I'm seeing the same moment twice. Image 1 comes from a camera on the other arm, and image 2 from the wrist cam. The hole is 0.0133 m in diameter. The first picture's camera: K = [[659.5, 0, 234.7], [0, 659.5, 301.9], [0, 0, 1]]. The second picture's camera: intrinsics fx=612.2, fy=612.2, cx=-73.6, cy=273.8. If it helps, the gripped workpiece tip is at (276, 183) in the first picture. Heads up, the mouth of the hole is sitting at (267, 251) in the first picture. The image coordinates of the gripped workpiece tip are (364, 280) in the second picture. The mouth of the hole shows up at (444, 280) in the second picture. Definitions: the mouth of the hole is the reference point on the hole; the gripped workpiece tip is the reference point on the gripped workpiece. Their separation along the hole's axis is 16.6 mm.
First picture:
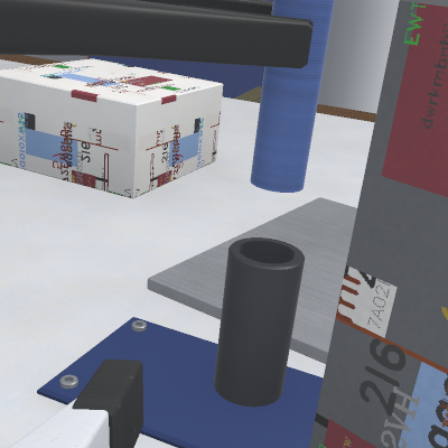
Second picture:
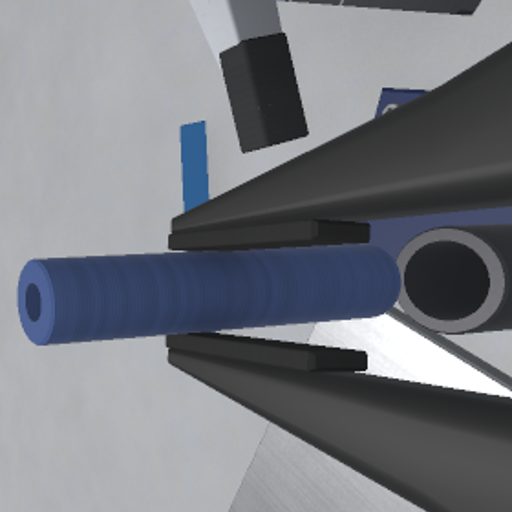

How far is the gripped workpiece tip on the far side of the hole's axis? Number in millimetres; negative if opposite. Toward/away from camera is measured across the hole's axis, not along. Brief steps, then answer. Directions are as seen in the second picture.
The second picture: tip at (364, 280), hole at (444, 280)
The first picture: tip at (276, 183), hole at (267, 251)
Let g be the gap along the axis, d the offset away from the second picture's camera, and s the offset downward in the second picture
s ≈ -0.8 mm
In the second picture it looks 9.7 mm out along the axis: 0.58 g + 0.81 d = 9.7
In the first picture it looks 15.0 mm out along the axis: 0.92 g + 0.04 d + 0.38 s = 15.0
Solving: g = 16.6 mm, d = 0.1 mm
Answer: +0.1
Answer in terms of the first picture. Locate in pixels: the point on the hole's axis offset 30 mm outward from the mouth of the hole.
(285, 121)
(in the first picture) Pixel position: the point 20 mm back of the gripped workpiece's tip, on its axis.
(290, 90)
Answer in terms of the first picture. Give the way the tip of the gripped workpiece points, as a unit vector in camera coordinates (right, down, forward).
[-0.11, 0.88, 0.46]
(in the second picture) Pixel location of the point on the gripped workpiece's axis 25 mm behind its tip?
(230, 289)
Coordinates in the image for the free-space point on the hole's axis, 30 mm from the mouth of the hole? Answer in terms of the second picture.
(295, 290)
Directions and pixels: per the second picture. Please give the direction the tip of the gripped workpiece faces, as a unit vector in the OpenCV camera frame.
[0.97, -0.05, 0.24]
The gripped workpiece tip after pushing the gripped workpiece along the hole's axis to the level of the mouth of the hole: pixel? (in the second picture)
(443, 275)
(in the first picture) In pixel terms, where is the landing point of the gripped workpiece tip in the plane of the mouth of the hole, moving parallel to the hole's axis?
(267, 253)
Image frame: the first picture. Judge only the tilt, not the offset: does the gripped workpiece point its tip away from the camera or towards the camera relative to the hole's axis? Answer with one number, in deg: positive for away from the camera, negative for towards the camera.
0
